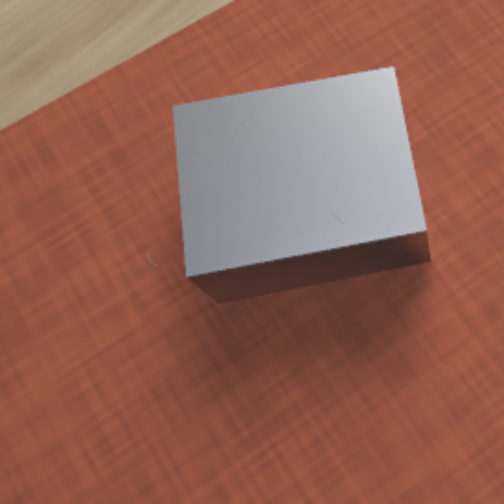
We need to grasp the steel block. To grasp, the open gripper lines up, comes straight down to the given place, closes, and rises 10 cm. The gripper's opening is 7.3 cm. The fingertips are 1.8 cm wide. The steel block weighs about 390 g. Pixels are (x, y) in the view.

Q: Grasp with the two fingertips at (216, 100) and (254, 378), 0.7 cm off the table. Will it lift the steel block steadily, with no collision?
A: Yes.
